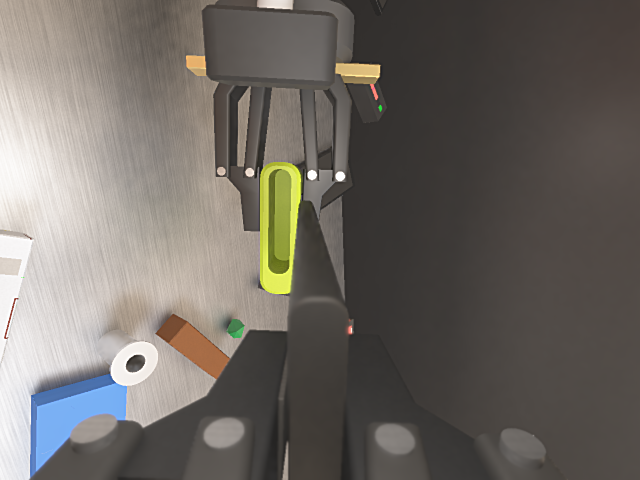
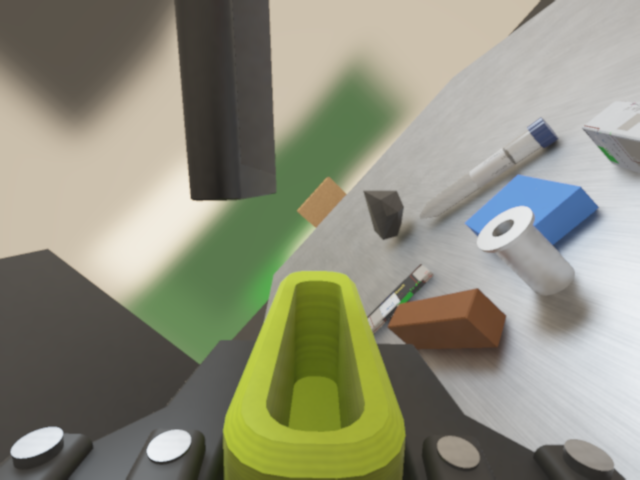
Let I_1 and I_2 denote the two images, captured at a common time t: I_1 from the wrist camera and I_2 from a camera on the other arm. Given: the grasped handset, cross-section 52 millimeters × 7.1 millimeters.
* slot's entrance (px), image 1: [279, 223]
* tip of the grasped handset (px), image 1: [305, 255]
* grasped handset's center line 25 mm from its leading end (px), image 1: [306, 270]
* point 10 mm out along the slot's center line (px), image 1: [277, 226]
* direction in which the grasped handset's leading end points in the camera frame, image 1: [-0.05, -0.22, 0.97]
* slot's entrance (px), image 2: [317, 322]
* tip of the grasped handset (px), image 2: [248, 195]
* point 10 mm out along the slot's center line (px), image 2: [318, 271]
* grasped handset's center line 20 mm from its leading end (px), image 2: [242, 94]
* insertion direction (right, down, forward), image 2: [-0.02, 0.98, 0.17]
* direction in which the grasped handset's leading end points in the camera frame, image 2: [0.02, 0.99, 0.17]
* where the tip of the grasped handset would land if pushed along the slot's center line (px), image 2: [249, 300]
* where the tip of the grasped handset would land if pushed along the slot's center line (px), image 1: [306, 244]
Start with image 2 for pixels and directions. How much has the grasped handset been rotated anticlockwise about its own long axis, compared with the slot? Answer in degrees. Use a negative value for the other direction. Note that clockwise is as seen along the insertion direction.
1
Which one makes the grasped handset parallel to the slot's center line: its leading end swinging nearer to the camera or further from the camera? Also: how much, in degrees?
0 degrees
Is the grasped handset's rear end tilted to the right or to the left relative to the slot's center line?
left
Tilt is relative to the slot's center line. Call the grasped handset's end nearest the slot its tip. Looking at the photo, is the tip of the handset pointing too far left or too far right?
It's pointing too far right.
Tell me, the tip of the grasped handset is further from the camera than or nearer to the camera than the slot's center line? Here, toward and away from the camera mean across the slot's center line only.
further
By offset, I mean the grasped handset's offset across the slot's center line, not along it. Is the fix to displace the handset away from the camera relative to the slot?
No
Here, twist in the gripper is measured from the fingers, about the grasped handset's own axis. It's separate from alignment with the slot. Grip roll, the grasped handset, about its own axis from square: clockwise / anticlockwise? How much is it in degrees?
1 degree anticlockwise
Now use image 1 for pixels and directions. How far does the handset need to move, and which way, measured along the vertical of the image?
12 mm toward the top
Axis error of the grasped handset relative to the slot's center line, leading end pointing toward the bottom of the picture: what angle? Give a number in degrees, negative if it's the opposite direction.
0
